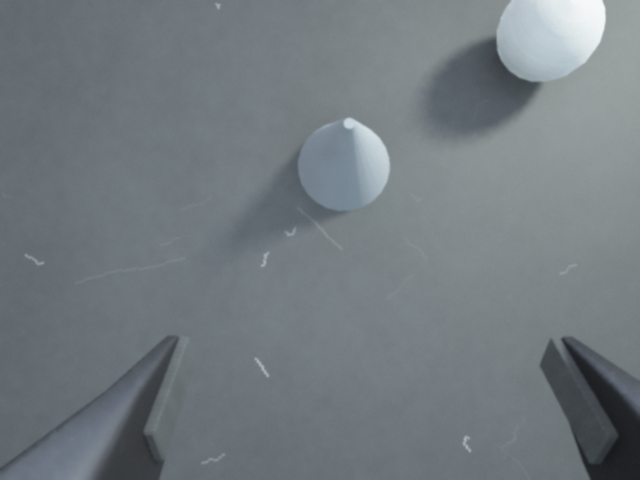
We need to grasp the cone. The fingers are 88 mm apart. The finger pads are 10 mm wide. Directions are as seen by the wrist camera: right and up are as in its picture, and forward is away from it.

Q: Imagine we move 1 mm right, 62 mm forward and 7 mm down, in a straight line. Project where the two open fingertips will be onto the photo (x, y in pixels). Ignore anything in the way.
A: [241, 327] and [464, 327]

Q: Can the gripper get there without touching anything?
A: Yes

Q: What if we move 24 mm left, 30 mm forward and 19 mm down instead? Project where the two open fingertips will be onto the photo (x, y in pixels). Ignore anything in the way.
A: [147, 383] and [420, 384]

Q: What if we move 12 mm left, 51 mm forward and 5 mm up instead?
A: [201, 301] and [439, 301]
